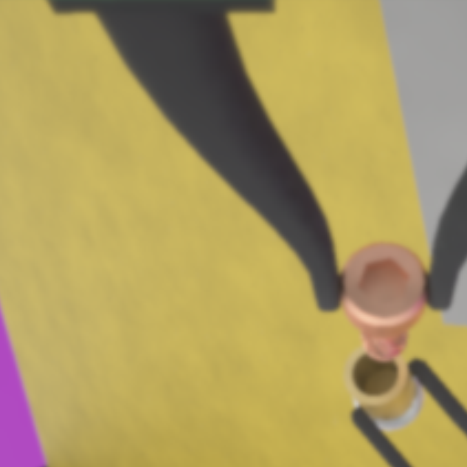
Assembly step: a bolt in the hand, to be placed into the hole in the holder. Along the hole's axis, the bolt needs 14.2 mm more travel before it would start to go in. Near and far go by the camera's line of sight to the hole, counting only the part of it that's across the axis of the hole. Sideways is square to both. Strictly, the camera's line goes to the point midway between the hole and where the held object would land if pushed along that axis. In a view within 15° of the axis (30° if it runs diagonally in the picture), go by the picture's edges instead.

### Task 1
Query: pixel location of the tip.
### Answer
[384, 338]
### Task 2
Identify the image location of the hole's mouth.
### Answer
[375, 373]
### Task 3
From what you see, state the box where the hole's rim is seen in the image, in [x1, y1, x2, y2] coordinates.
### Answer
[351, 350, 398, 396]
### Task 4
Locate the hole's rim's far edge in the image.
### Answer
[364, 353]
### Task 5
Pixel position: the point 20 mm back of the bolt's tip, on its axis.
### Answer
[384, 307]
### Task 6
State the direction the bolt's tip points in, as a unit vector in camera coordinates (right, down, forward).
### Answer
[-0.01, 0.30, 0.95]
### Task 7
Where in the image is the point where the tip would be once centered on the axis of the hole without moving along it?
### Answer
[364, 357]
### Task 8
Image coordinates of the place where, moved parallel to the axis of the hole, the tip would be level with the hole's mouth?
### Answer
[393, 356]
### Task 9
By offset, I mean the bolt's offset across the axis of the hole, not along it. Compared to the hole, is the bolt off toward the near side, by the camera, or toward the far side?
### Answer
Toward the far side, 1 mm.
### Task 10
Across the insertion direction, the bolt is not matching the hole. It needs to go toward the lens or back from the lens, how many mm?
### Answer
Toward the lens, 1 mm.
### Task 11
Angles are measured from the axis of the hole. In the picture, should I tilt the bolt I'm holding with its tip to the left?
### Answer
No
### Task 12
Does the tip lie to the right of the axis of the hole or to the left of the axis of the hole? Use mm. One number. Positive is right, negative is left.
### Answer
6
